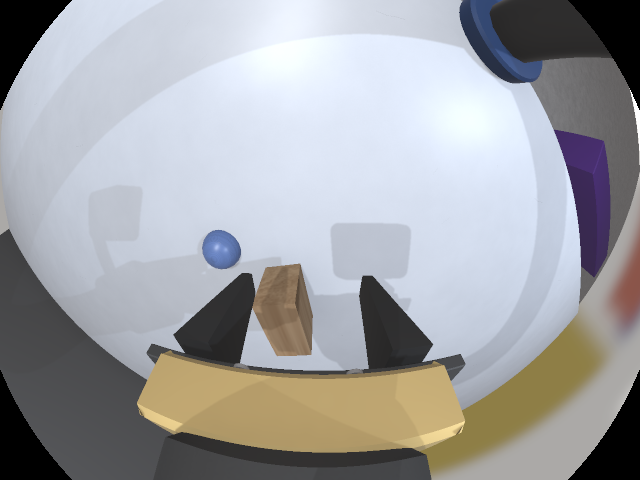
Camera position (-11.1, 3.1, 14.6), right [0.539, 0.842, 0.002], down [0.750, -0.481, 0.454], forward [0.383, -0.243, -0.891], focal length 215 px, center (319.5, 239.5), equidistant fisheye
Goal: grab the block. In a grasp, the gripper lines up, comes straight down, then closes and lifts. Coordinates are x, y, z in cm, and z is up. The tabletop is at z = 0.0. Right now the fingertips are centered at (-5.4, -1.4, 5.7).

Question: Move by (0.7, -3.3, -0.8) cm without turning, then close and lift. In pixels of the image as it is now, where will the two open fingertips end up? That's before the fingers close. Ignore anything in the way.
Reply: (229, 302) and (316, 307)

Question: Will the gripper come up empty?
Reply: Yes

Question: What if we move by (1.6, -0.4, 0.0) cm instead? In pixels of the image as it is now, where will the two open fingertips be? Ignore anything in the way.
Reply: (266, 304) and (366, 306)

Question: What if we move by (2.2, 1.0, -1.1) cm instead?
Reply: (294, 290) and (387, 289)

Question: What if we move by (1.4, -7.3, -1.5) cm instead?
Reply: (207, 317) and (276, 325)

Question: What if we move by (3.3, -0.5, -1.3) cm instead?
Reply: (286, 307) and (372, 308)
